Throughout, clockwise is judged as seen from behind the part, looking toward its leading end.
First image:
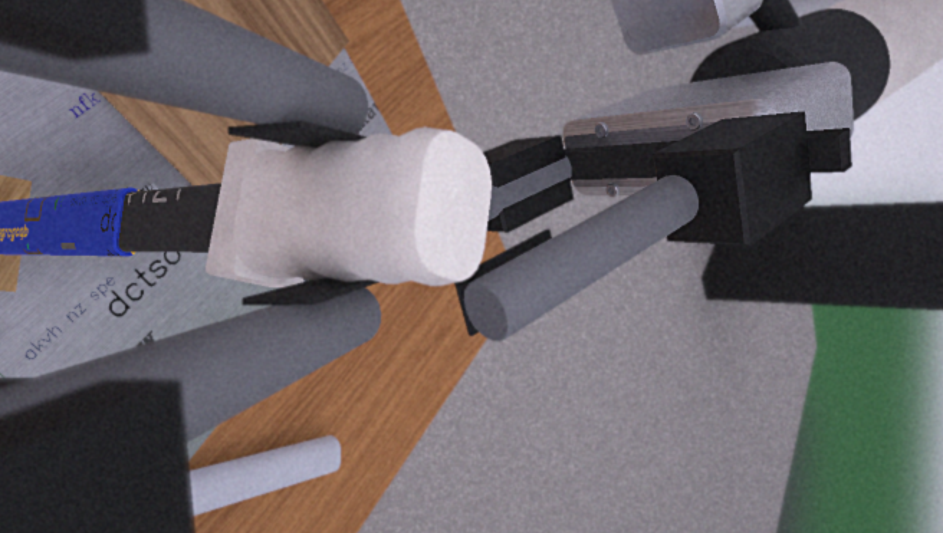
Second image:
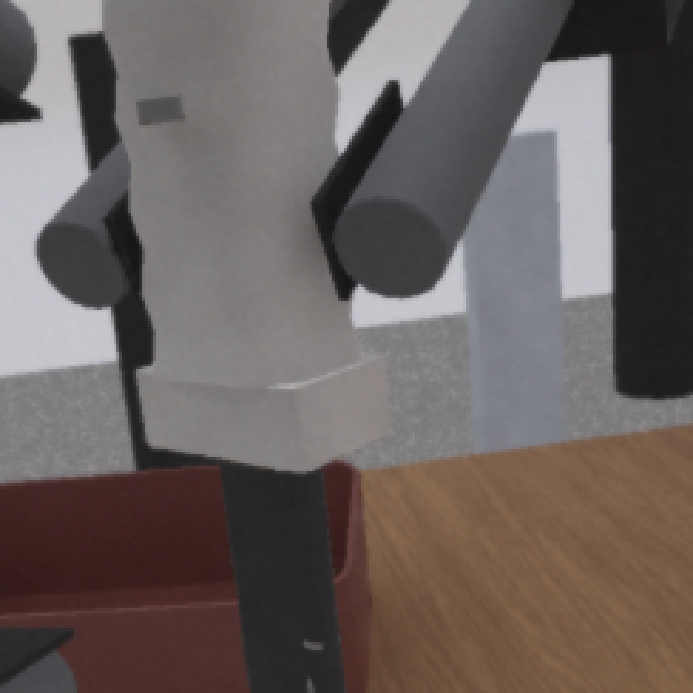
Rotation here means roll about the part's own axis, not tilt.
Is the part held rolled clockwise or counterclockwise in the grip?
Clockwise
